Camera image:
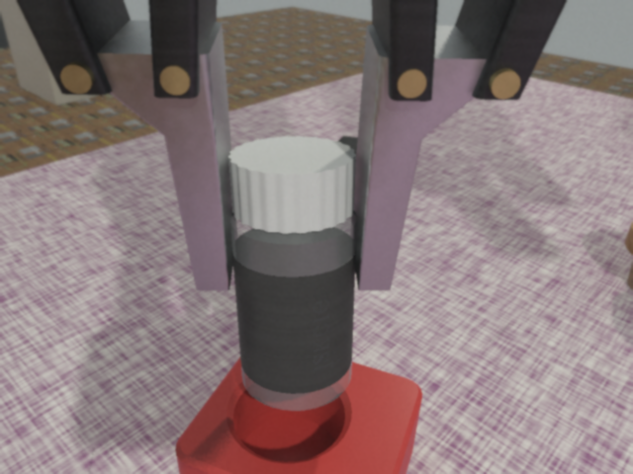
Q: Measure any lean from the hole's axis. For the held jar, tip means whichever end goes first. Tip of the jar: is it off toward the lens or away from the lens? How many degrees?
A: Toward the lens, 6°
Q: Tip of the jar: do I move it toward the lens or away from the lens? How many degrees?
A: Away from the lens, 6°
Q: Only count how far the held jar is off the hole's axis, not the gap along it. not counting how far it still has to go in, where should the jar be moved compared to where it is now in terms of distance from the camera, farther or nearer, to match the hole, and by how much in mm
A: nearer, 1.0 mm
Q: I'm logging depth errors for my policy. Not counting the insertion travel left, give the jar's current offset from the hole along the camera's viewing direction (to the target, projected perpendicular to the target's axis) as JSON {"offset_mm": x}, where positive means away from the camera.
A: {"offset_mm": 1.0}
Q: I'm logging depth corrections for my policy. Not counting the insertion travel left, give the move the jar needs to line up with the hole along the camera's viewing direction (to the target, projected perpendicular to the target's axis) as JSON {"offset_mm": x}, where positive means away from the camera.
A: {"offset_mm": -1.0}
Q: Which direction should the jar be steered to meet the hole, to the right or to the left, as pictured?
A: It should be steered to the left.
